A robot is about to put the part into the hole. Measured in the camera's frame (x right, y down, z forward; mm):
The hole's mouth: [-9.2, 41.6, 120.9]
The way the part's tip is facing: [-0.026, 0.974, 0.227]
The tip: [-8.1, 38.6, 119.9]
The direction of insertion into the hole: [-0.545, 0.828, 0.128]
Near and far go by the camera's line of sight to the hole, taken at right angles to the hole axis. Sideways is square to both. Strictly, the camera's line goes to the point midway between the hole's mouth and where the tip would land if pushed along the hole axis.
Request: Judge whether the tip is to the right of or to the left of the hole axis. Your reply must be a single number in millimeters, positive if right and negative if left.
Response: -1
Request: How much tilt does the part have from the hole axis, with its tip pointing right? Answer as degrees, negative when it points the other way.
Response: 30
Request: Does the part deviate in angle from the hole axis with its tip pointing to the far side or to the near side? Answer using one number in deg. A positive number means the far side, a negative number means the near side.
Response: 12
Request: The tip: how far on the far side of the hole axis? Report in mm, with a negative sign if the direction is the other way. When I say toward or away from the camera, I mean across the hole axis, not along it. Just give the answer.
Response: -1
